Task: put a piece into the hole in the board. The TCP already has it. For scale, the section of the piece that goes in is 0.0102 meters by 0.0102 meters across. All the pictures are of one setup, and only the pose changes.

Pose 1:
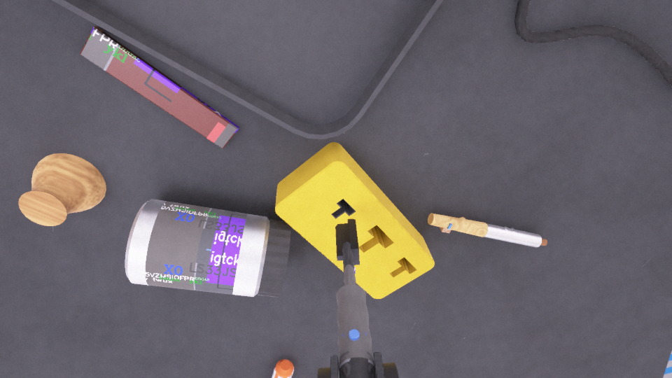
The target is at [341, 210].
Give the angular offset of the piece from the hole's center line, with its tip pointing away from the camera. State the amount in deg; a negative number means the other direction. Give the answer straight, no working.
-2.5
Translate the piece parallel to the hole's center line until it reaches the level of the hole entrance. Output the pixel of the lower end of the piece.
[342, 207]
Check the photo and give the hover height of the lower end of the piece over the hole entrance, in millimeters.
16.0

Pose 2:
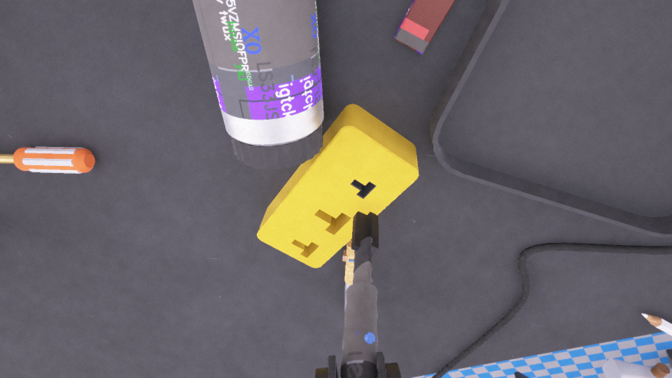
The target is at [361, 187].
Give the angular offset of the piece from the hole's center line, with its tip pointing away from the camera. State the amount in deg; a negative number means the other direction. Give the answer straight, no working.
-1.4
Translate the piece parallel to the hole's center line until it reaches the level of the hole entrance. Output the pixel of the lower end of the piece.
[365, 193]
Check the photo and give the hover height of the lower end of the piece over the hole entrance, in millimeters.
17.2

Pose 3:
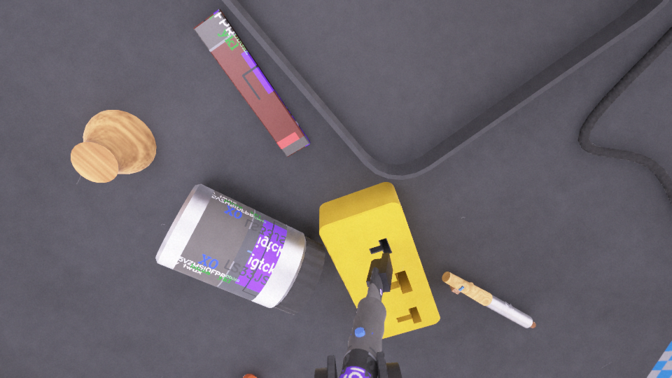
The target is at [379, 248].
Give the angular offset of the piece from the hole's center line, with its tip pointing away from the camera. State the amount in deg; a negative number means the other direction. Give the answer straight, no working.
14.4
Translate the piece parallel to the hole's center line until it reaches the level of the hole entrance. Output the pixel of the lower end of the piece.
[378, 245]
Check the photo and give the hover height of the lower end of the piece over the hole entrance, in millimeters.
12.3

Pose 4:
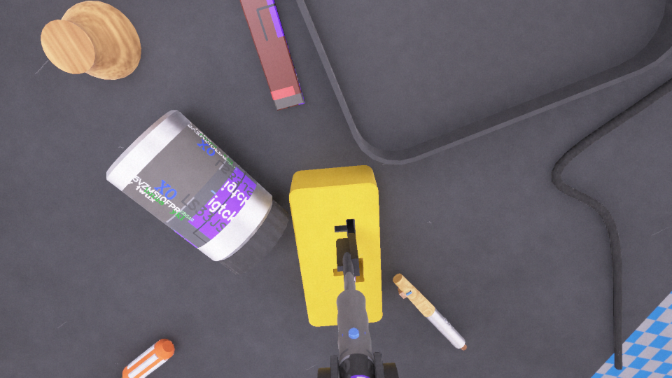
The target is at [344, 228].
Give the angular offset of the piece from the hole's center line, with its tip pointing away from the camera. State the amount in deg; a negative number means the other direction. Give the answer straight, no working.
0.0
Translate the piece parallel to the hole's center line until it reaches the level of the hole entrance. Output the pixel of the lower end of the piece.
[344, 228]
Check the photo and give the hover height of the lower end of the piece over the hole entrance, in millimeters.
10.8

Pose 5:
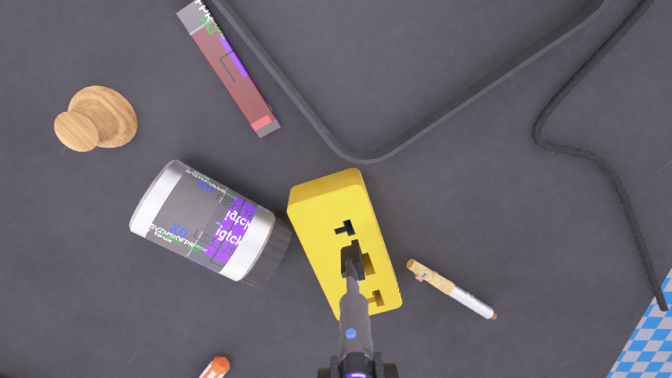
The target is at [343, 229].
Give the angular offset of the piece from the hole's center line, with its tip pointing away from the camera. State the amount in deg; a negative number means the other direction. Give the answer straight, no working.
3.9
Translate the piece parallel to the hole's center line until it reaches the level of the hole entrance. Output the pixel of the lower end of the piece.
[348, 221]
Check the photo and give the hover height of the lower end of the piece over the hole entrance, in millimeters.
25.4

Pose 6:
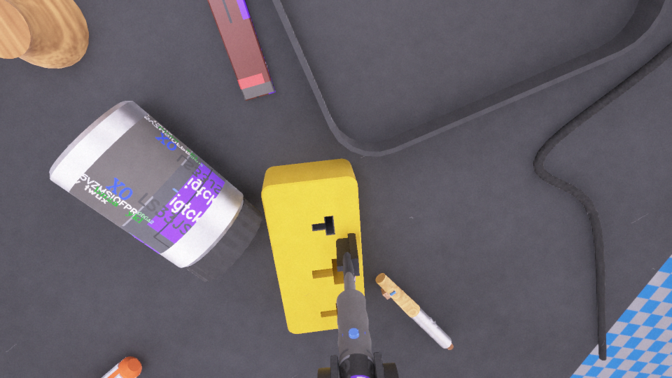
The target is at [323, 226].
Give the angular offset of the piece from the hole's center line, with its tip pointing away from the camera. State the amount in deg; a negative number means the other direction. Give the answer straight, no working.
-0.2
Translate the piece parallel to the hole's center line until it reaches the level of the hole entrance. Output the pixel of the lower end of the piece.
[345, 239]
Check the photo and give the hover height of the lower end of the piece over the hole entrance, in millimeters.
0.6

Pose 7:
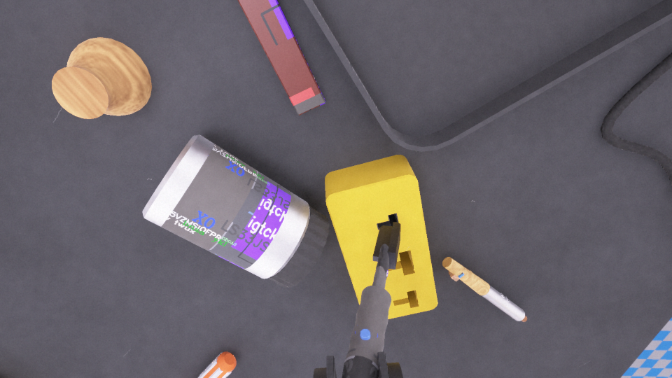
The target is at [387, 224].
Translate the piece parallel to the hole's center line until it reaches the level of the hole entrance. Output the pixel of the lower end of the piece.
[387, 218]
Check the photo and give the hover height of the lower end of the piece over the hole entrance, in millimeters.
8.6

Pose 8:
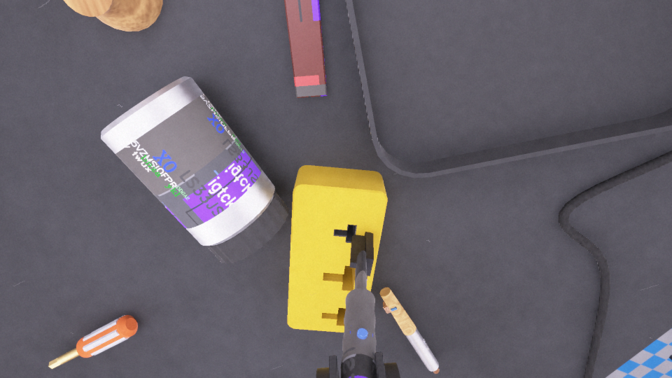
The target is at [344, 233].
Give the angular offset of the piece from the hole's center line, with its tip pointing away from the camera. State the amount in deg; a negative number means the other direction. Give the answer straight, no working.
-0.6
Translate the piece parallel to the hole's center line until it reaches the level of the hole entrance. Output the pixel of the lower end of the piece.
[361, 235]
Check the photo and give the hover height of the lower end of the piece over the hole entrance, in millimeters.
1.3
